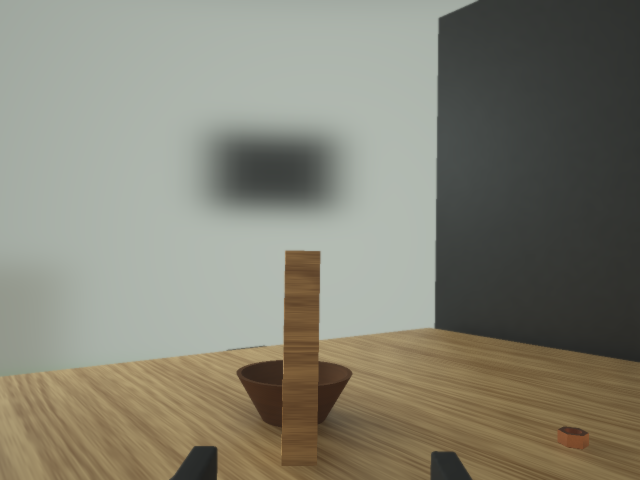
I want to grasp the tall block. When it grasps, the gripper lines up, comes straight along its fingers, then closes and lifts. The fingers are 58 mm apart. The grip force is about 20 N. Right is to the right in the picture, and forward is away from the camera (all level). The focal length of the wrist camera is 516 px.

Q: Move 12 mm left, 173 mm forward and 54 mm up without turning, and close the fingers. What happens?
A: It's held firmly, and lifts cleanly.

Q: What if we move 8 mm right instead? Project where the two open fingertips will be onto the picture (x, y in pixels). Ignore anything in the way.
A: (245, 474) and (458, 479)

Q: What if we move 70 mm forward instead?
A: (251, 400) and (393, 403)
